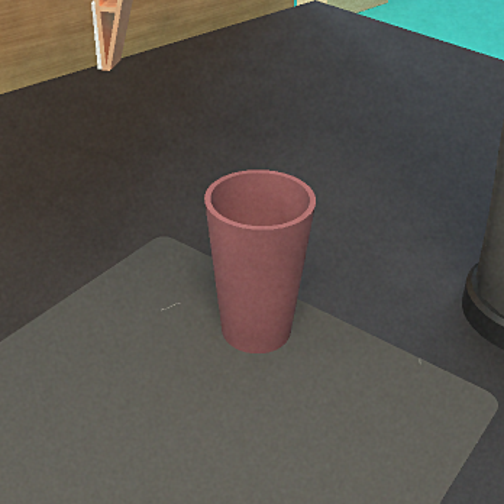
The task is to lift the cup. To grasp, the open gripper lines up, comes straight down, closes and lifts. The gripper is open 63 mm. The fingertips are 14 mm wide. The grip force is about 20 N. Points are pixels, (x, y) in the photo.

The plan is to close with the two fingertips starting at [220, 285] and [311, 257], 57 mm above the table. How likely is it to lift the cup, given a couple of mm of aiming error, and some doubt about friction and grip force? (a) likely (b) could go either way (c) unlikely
c
